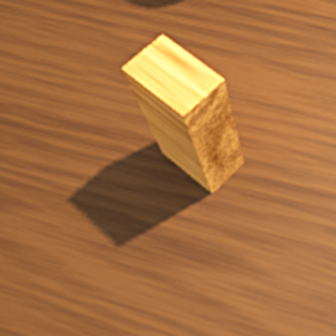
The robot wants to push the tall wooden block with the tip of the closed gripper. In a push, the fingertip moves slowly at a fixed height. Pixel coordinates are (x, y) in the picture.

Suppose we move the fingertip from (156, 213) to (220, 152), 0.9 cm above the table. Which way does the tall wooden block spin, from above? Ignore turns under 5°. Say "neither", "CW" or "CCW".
CCW
